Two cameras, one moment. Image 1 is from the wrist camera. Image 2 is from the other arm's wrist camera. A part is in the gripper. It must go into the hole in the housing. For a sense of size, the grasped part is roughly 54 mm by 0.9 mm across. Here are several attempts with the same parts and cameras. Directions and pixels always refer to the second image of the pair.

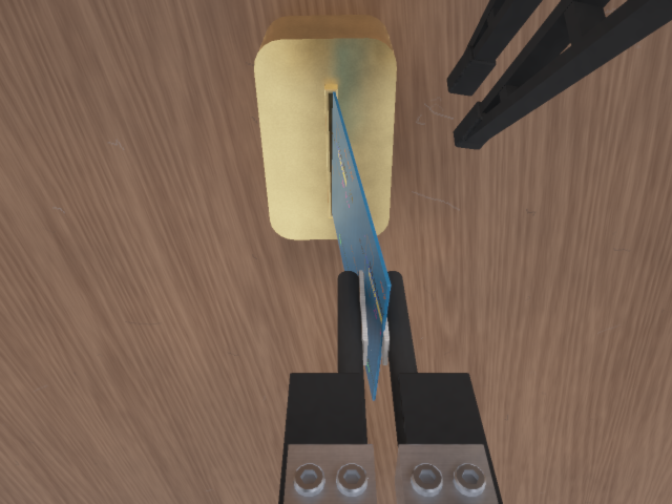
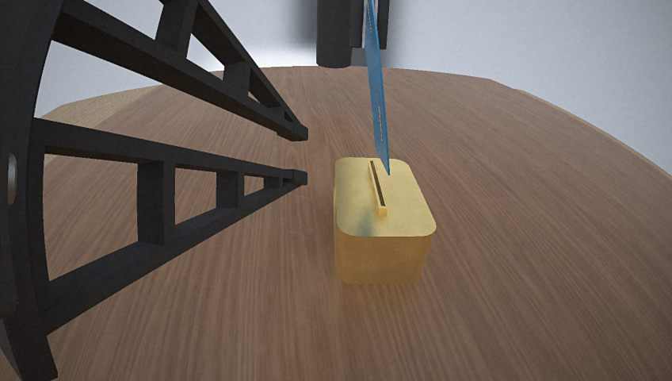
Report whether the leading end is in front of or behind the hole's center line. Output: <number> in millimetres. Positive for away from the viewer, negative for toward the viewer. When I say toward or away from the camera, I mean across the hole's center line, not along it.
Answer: -10.1
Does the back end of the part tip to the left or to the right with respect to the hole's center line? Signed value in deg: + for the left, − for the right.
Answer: 10
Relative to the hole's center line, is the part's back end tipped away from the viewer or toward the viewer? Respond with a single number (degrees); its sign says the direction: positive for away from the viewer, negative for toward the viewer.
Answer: 9
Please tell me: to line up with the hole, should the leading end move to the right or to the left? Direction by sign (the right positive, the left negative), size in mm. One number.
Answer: -1.4
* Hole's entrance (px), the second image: [376, 180]

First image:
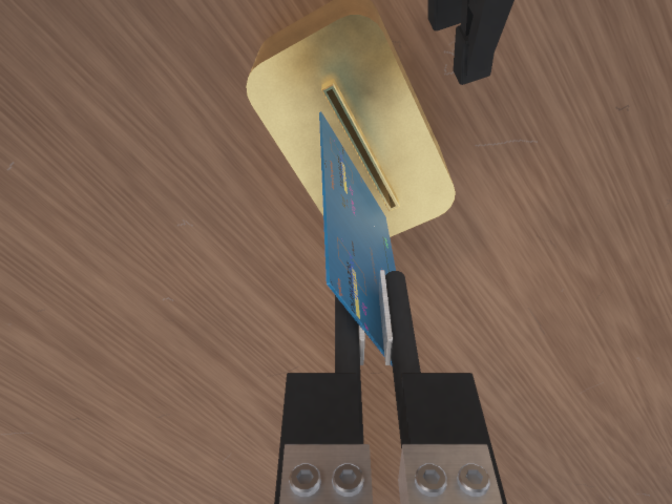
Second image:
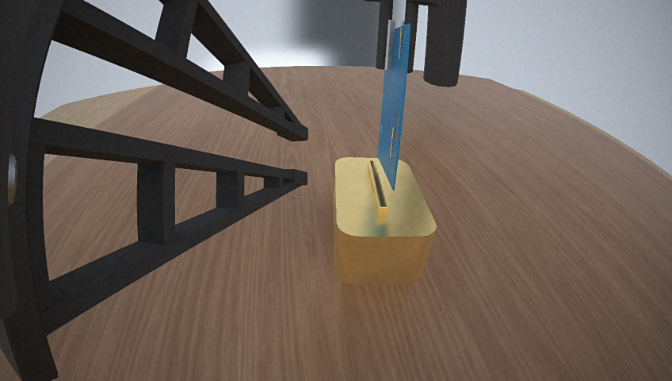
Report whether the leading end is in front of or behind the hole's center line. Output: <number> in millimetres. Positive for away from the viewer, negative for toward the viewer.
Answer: 2.8
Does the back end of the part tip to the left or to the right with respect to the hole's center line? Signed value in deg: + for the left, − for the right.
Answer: 1
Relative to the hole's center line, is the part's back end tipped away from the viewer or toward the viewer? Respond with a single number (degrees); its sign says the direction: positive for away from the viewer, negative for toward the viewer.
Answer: 6
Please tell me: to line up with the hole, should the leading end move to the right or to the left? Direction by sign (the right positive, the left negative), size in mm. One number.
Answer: -4.3
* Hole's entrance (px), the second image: [376, 180]

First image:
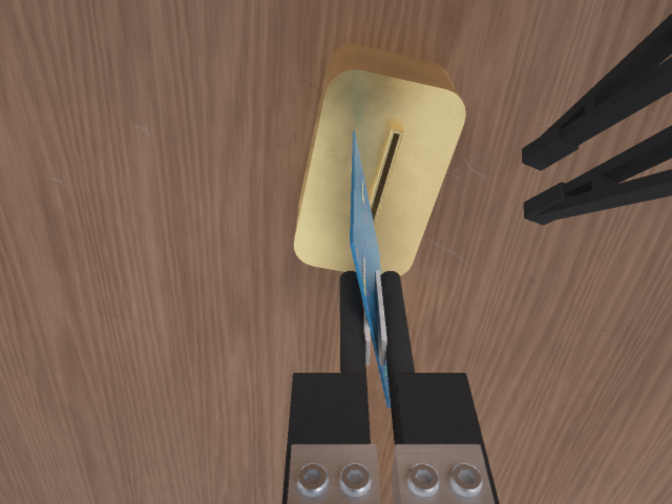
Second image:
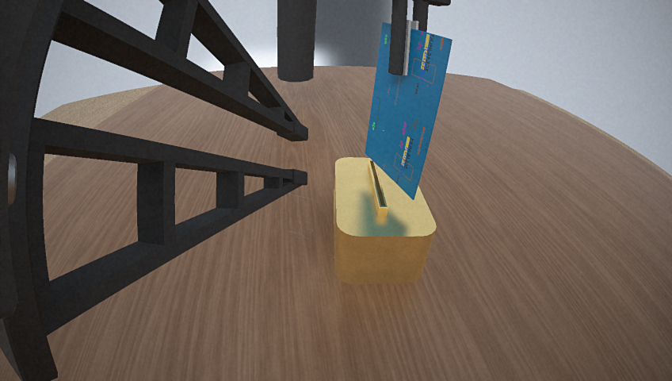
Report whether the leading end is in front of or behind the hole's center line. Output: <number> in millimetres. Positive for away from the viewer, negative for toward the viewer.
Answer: -1.1
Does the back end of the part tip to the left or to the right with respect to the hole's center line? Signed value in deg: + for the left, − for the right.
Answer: -3
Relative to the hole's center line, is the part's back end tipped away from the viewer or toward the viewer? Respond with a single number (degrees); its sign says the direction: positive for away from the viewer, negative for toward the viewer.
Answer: -4
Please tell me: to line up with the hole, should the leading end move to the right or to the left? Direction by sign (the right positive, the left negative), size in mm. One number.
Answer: -5.8
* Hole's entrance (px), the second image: [376, 180]

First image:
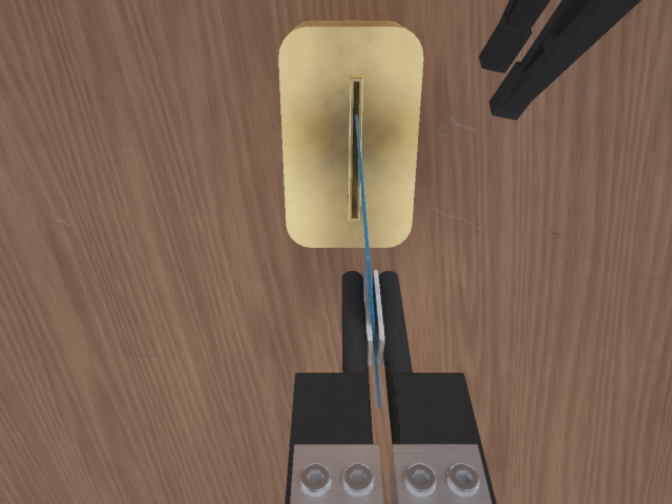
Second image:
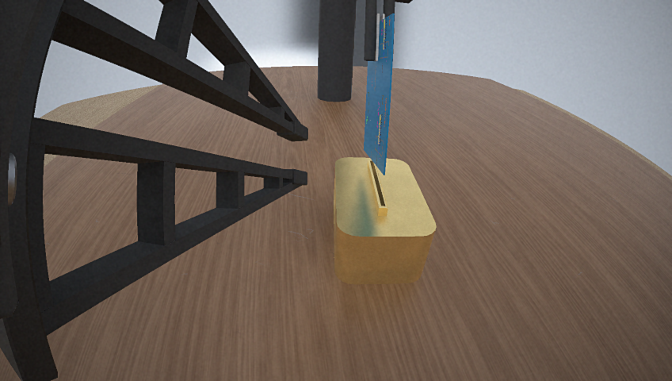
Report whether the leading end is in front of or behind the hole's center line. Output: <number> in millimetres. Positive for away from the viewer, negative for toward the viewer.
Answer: 7.7
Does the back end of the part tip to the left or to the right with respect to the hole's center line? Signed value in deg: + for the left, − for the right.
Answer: 2
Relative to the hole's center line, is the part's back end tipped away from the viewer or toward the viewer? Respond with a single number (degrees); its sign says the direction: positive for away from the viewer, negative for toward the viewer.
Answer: 9
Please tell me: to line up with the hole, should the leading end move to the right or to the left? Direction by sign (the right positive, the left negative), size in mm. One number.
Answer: 3.8
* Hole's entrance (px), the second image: [376, 180]

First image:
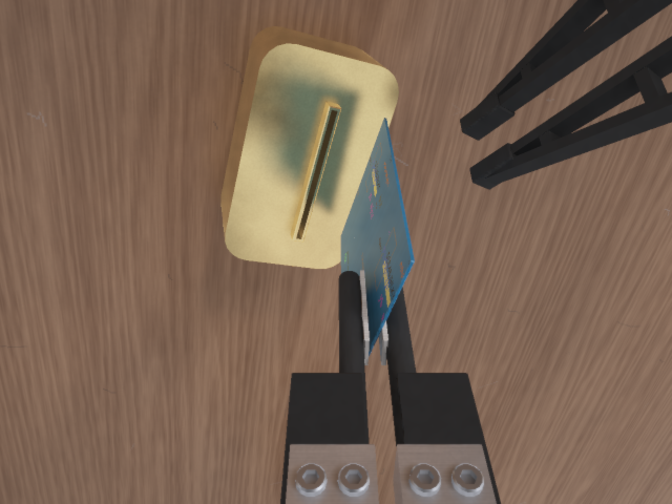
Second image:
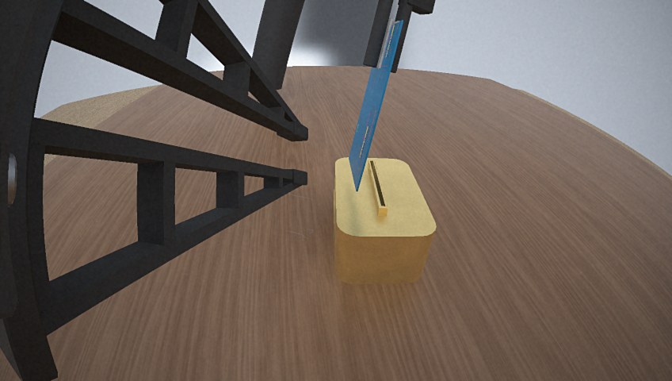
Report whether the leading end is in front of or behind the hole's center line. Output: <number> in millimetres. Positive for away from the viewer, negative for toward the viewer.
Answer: -7.4
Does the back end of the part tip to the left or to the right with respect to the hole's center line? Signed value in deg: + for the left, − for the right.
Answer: -10
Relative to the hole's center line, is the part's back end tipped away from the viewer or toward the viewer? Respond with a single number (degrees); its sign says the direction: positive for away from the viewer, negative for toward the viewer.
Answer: 9
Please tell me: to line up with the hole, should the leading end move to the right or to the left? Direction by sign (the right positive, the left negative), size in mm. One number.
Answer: 15.1
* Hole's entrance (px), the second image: [376, 180]
